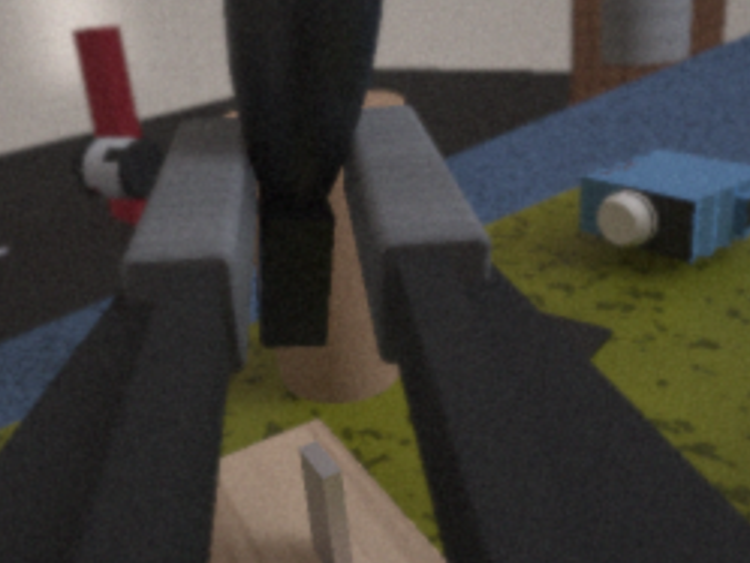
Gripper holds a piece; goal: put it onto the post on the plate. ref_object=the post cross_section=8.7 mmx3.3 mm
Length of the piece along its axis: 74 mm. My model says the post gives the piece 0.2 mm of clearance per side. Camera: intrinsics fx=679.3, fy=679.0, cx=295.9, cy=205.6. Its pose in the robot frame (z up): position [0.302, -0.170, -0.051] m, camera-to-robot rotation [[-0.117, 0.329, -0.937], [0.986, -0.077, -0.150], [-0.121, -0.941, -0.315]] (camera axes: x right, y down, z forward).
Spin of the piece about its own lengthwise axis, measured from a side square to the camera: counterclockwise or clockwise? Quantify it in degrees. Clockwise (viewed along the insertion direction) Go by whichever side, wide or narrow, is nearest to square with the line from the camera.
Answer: counterclockwise, 6°

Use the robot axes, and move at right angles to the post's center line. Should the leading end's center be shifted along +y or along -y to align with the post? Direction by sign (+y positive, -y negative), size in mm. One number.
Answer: 1.3

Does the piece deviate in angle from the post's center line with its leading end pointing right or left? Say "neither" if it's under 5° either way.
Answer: left

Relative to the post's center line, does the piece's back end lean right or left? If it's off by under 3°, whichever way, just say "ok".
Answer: right

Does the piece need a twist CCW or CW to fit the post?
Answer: It needs a 20° twist CCW.

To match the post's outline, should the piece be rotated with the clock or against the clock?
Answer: against

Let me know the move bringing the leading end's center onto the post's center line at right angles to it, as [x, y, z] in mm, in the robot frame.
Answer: [-1.9, 1.3, 0.0]

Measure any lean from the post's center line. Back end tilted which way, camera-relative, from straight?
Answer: Toward the camera.

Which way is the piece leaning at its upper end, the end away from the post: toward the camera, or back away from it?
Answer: Toward the camera

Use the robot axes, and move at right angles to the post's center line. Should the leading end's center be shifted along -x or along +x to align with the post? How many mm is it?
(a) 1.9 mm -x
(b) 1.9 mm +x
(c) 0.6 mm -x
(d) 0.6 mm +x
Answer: a

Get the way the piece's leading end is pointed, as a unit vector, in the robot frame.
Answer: [-0.05, -0.17, -0.98]

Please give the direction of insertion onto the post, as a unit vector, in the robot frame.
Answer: [0.00, 0.00, -1.00]
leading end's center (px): [289, 320]
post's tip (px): [319, 458]
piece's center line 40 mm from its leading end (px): [301, 43]
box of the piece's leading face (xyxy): [256, 294, 327, 349]
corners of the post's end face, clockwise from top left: [298, 447], [316, 440], [341, 470], [322, 478]
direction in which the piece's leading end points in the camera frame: [-0.04, 0.92, 0.38]
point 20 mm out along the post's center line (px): [305, 350]
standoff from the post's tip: 26.4 mm
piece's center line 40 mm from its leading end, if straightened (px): [251, 43]
